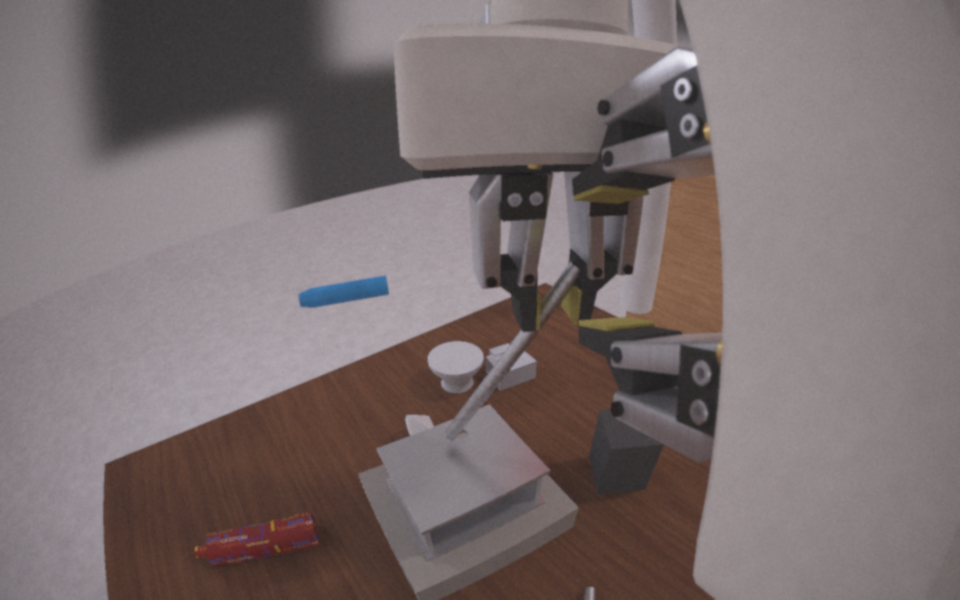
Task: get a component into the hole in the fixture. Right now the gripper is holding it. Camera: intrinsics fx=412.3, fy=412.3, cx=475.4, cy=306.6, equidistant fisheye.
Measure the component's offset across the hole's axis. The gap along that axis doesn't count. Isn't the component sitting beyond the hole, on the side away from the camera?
No
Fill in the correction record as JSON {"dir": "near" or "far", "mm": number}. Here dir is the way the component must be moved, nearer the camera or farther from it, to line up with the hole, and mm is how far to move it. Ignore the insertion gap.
{"dir": "far", "mm": 7.4}
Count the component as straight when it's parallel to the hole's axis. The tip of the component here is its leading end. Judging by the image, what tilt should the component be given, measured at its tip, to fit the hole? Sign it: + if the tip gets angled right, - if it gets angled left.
32°
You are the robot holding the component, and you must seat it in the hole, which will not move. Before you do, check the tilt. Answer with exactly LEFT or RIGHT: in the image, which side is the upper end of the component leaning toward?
RIGHT
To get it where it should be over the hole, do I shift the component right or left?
right
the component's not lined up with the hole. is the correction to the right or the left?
to the right
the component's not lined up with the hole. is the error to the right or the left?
to the left
